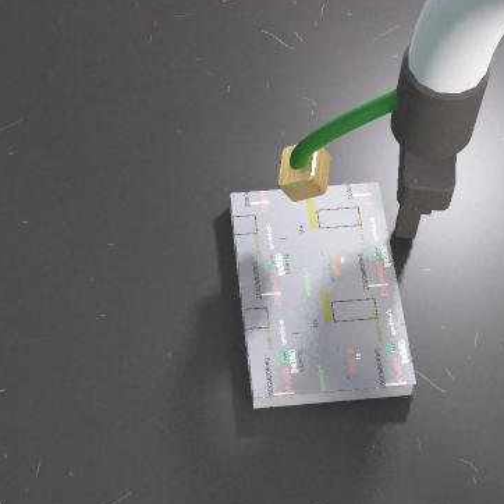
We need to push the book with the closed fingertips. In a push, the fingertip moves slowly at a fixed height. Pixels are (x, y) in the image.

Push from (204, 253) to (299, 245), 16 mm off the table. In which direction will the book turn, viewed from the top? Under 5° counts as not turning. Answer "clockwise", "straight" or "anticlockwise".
clockwise
